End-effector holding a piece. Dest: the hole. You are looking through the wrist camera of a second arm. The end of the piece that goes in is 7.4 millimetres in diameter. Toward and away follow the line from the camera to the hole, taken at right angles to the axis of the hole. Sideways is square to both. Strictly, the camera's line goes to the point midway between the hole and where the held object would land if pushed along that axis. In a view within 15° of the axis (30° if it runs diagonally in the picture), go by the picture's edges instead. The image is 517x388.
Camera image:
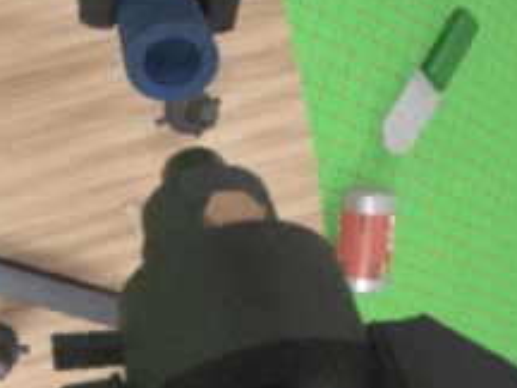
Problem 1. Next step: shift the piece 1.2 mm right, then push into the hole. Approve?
No. Swing the piece's rear end 2° left, pivoting on its tip. Then make that move, and push it straight in.
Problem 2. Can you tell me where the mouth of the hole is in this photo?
[172, 63]
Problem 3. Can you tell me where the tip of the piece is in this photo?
[192, 171]
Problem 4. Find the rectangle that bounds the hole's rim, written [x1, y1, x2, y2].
[142, 37, 202, 87]
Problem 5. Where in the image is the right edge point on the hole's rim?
[201, 55]
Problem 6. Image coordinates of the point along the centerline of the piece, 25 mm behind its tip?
[249, 375]
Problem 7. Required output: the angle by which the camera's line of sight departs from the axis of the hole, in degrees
33°
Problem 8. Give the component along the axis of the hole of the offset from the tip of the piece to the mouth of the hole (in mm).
22.5 mm
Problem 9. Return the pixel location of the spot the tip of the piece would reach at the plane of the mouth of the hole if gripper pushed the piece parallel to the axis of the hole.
[163, 63]
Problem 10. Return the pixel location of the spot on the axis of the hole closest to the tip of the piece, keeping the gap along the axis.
[204, 170]
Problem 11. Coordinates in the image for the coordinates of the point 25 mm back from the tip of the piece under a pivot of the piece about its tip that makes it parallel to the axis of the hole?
[237, 377]
